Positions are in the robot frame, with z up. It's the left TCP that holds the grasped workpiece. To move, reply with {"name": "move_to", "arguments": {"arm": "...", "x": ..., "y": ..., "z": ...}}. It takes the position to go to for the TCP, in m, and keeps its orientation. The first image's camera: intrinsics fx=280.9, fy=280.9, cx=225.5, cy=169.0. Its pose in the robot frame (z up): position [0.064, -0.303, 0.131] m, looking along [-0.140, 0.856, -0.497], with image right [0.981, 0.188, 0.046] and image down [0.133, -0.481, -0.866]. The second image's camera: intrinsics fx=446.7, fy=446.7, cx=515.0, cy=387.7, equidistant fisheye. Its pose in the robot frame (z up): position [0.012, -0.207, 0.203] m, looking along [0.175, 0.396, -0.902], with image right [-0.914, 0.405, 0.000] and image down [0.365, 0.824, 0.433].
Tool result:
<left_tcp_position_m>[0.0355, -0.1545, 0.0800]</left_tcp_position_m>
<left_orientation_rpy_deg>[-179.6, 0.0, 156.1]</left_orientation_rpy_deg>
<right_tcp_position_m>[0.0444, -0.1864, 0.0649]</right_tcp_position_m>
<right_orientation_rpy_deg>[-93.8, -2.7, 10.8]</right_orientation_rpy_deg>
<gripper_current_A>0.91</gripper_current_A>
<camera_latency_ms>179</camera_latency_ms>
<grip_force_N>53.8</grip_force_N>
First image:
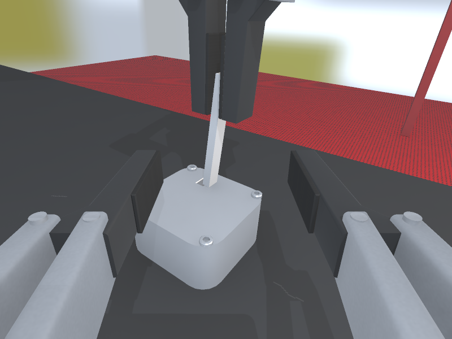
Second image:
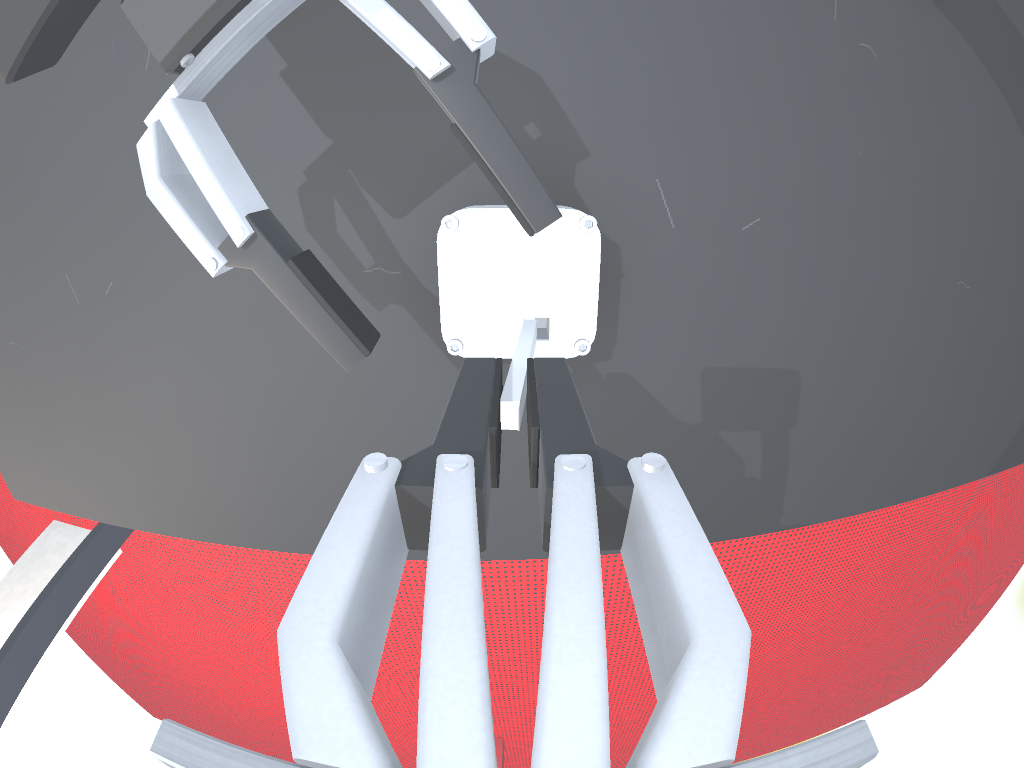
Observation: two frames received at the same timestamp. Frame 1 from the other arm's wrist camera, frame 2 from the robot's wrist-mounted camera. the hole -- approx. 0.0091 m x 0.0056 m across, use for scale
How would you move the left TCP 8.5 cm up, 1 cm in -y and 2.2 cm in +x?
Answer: {"name": "move_to", "arguments": {"arm": "left", "x": 0.0575, "y": -0.1645, "z": 0.1650}}
